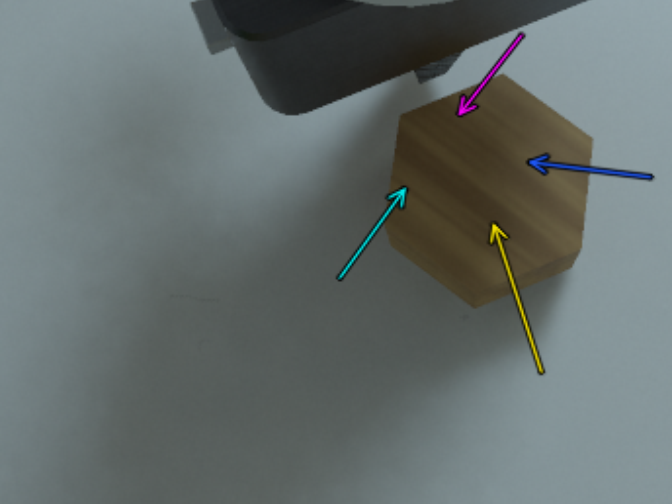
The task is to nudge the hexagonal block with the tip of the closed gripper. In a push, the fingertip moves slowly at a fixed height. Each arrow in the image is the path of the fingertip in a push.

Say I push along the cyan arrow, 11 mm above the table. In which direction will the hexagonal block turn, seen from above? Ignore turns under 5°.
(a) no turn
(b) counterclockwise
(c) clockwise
c
